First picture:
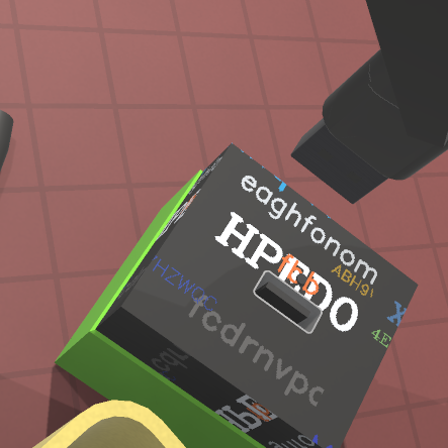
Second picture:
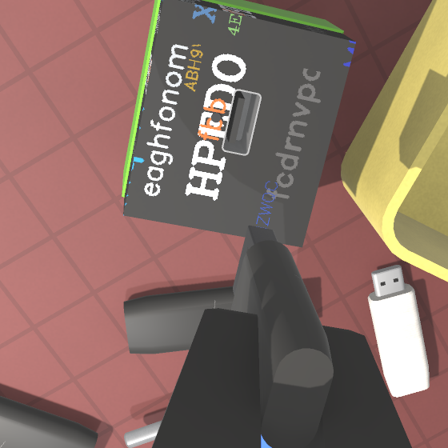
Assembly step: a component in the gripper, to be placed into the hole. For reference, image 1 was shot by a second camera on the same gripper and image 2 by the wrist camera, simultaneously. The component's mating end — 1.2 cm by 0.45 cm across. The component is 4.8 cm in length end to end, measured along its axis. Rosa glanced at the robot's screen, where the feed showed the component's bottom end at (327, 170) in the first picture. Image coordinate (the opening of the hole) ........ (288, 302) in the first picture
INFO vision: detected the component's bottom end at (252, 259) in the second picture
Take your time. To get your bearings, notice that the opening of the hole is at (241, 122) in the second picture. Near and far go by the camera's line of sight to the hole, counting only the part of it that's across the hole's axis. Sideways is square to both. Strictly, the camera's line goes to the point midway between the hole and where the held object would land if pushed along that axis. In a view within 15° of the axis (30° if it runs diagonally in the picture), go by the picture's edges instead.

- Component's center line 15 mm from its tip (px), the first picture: (379, 128)
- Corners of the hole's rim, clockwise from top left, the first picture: (266, 270), (321, 311), (309, 333), (253, 292)
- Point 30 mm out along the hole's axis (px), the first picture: (372, 246)
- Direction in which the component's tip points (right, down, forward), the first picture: [-0.51, 0.38, 0.77]
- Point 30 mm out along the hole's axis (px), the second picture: (259, 160)
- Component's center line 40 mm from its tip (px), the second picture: (287, 370)
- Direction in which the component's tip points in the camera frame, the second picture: [-0.14, -0.37, 0.92]
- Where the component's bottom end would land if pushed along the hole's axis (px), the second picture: (230, 191)
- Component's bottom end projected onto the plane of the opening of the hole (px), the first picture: (219, 258)
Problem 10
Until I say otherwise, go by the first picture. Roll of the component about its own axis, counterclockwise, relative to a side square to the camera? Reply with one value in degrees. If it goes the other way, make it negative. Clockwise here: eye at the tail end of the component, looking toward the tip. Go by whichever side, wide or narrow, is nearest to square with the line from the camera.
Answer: 16
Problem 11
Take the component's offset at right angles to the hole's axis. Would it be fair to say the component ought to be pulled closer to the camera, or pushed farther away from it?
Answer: pushed
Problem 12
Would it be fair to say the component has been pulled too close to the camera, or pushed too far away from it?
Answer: pulled
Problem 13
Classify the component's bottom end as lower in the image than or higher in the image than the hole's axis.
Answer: Higher
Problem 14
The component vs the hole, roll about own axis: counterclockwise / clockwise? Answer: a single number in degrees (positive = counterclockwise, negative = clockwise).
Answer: 0
